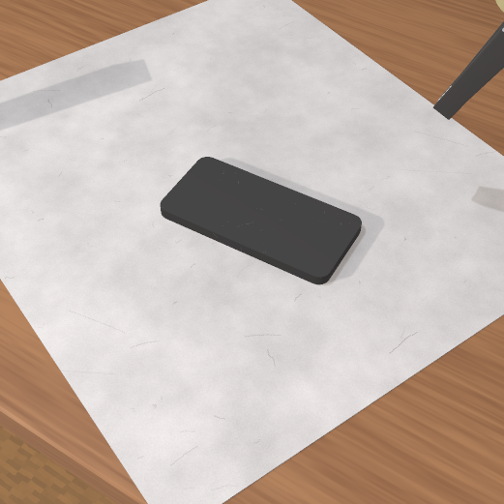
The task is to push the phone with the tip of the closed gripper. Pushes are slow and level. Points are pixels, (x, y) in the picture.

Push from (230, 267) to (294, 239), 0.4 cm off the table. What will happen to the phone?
It slides, and turns counterclockwise by about 25° (seen from above).
